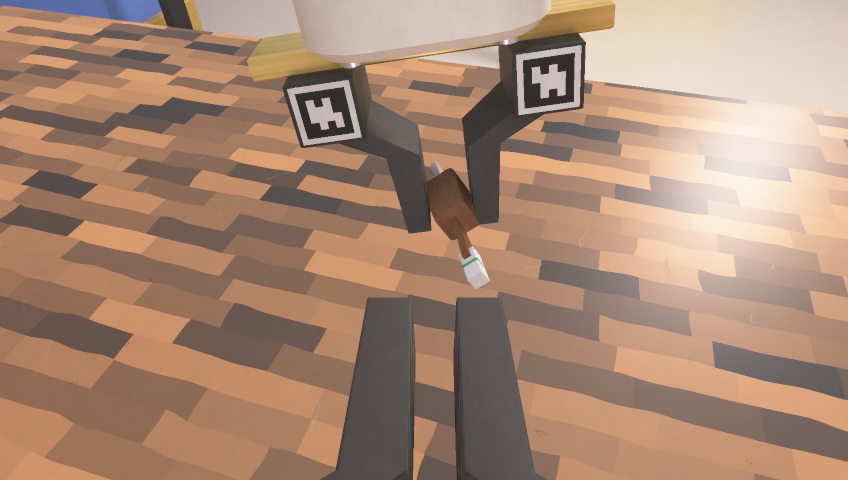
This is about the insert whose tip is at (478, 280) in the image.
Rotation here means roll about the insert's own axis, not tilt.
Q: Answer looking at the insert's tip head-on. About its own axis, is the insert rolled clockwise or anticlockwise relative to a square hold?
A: anticlockwise
